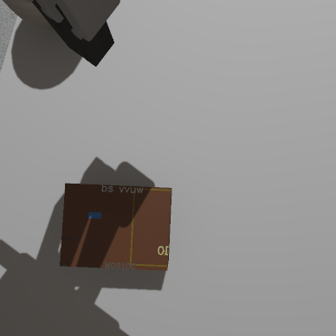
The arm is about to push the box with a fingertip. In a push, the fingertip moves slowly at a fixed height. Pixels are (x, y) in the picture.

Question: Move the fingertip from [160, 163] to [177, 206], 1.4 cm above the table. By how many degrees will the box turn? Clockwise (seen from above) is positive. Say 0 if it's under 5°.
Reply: 24
